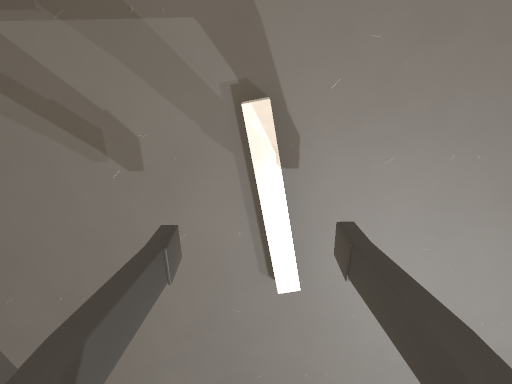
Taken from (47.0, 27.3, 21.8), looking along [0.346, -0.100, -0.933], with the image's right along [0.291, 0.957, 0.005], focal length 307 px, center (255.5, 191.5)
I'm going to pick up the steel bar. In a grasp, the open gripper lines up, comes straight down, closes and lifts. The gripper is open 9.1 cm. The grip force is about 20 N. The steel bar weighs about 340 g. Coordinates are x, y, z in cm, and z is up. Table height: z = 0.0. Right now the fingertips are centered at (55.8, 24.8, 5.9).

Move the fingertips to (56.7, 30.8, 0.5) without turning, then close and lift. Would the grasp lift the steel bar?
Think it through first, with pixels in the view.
Open fingertips: (275, 193) and (397, 191)
Their height above the table: 0.5 cm
Way in: a finger hits the steel bar at (275, 213).
Answer: No.

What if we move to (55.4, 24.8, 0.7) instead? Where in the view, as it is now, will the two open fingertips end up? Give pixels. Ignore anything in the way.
(194, 200) and (316, 198)

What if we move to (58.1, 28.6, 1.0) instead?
(253, 219) and (374, 217)

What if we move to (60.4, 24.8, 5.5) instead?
(208, 296) and (347, 294)

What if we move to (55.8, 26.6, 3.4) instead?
(213, 215) and (351, 212)
